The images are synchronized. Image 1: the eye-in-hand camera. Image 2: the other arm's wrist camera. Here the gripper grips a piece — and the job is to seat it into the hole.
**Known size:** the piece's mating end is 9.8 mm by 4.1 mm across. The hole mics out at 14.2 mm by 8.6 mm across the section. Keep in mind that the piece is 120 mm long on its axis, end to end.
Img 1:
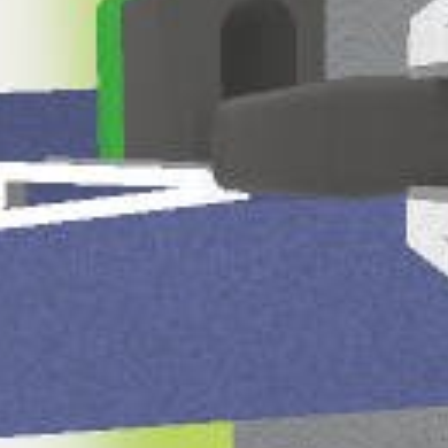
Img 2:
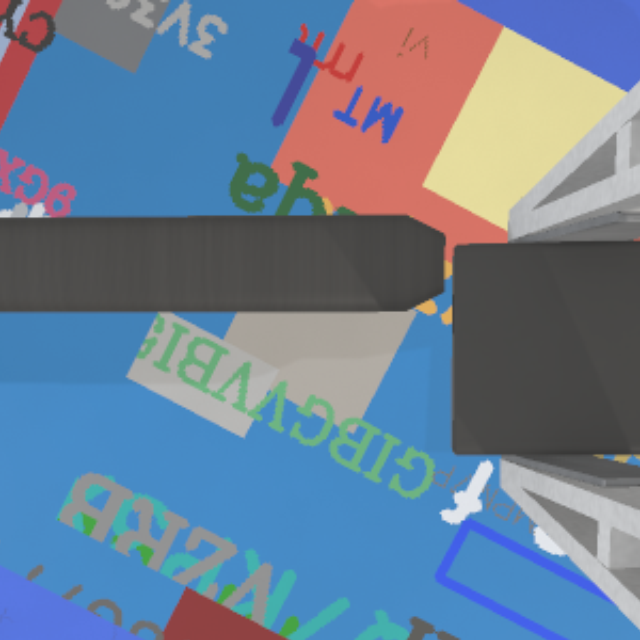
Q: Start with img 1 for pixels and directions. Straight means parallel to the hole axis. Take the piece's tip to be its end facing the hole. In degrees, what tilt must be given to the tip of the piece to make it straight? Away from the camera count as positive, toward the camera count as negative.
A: -2°
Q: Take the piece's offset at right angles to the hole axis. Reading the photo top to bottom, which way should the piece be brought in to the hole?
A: Toward the top
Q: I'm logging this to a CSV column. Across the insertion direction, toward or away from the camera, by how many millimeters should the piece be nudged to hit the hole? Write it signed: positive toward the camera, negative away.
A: -5.8
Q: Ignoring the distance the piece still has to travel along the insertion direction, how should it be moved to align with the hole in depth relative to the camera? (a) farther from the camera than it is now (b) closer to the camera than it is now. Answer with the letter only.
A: a
